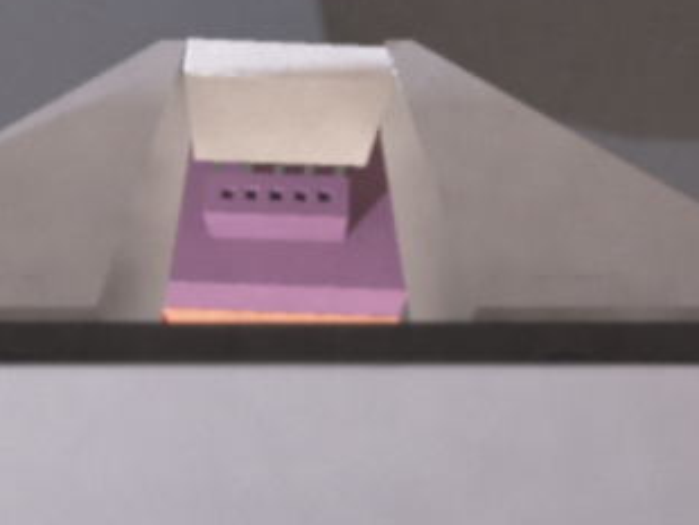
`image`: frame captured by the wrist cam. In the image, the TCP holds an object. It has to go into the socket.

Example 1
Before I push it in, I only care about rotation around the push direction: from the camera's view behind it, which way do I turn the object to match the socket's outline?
Clockwise
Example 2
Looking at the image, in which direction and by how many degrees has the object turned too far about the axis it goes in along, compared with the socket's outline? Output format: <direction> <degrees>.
counterclockwise 3
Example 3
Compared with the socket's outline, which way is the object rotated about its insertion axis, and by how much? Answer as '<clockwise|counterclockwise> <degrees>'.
counterclockwise 3
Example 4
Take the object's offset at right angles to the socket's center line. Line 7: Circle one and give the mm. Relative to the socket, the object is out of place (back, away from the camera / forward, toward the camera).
Forward, toward the camera, 7 mm
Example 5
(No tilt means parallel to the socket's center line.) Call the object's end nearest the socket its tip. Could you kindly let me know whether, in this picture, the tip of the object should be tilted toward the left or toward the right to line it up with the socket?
The tip should be tilted toward the right.
